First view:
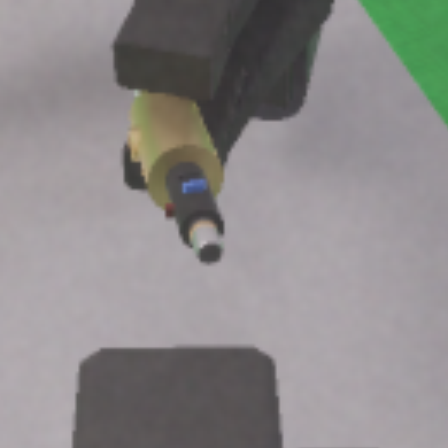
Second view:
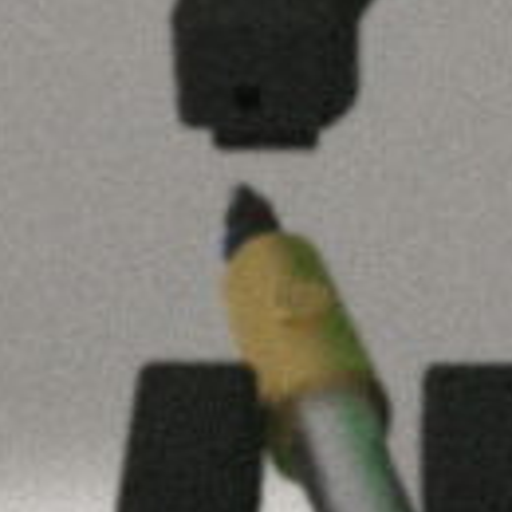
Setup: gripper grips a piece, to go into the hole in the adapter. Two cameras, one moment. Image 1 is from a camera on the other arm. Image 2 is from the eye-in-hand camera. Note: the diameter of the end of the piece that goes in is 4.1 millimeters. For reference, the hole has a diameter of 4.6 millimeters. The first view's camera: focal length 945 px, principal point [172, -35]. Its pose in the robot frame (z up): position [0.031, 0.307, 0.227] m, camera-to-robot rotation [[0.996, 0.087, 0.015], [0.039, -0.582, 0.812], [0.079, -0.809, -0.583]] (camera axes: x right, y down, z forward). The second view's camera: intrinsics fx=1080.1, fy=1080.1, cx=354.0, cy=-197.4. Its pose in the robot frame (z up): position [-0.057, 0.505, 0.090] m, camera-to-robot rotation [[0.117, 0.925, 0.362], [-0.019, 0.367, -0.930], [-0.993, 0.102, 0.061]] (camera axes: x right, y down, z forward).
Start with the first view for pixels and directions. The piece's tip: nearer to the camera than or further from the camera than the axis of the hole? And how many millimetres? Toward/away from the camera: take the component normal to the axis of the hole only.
1.1 mm further

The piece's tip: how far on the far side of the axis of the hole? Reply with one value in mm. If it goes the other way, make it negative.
1.1

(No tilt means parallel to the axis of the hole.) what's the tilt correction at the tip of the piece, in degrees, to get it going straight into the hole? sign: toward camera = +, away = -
-18°

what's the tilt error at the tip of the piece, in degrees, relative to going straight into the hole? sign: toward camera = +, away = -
+18°

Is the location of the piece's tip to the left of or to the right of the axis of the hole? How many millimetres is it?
0.6 mm right

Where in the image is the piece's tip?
[210, 253]

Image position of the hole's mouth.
[210, 391]

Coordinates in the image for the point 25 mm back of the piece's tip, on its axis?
[180, 165]

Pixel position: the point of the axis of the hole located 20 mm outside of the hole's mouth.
[206, 253]

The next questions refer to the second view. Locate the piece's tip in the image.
[240, 194]

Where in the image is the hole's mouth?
[248, 98]

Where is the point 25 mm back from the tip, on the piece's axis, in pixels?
[283, 305]

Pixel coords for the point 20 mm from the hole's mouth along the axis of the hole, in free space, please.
[232, 186]

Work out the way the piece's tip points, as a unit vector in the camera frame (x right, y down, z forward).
[-0.29, -0.15, 0.94]

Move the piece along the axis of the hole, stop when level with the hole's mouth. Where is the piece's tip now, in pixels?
[255, 102]

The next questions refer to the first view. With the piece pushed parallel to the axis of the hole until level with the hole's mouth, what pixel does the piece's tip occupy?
[215, 396]
